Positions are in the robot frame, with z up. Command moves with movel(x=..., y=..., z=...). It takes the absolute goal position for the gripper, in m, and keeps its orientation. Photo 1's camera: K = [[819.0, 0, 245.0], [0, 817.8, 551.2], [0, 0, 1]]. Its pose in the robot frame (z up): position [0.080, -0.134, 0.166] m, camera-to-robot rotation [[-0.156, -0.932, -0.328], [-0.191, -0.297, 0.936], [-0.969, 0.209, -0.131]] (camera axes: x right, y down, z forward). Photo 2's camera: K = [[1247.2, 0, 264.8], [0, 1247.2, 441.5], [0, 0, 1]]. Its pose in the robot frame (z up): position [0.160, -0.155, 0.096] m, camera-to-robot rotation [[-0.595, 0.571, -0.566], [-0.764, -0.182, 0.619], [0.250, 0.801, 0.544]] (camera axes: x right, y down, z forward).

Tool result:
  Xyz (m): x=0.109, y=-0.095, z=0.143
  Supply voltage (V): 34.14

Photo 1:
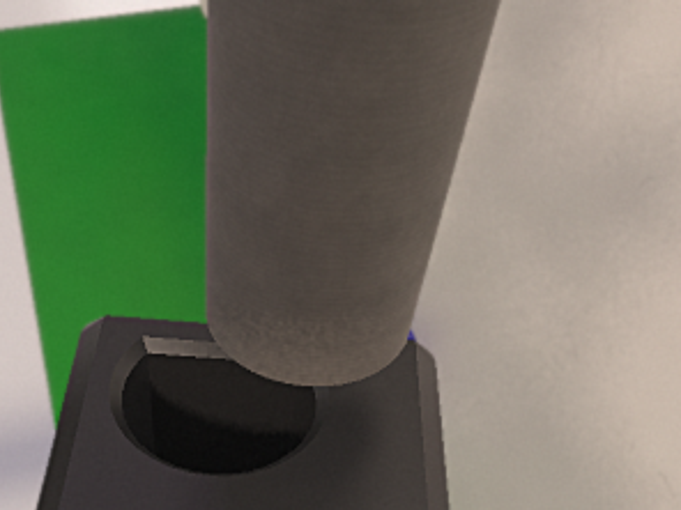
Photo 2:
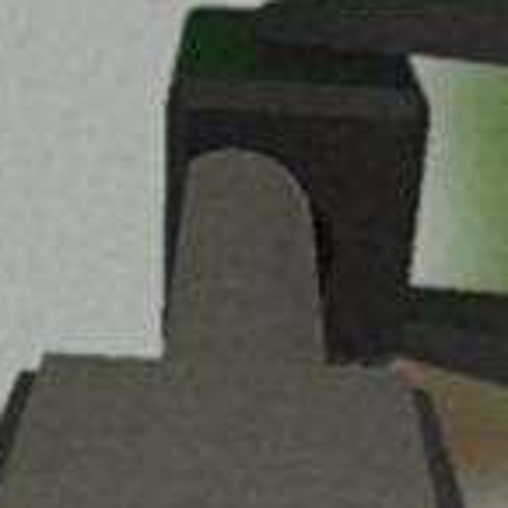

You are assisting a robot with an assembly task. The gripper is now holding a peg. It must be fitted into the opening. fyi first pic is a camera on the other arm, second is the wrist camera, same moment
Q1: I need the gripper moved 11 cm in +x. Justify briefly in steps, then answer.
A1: Now at x=0.109, y=-0.095, z=0.143
Move by x=0.110, y=0.000, z=0.000
x: 0.109 + 0.110 = 0.219
y: -0.095 + 0.000 = -0.095
z: 0.143 + 0.000 = 0.143
Answer: movel(x=0.219, y=-0.095, z=0.143)
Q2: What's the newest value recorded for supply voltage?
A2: 34.14 V
